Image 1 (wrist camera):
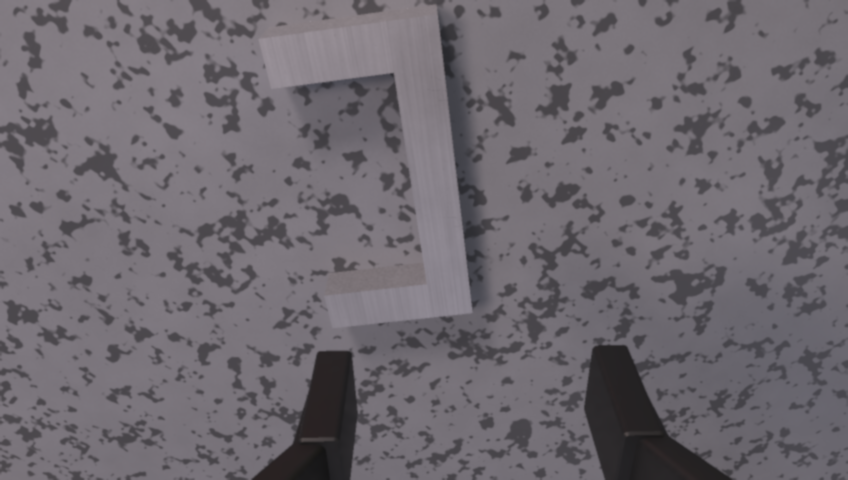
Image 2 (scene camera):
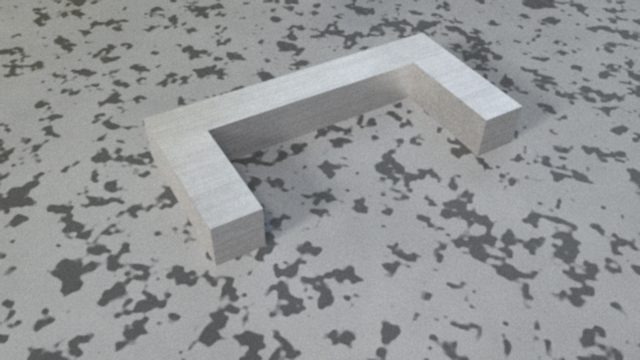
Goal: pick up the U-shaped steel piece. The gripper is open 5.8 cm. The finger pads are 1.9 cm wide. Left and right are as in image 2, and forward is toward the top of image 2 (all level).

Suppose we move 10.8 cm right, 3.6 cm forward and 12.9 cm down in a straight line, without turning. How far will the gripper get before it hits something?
All the way
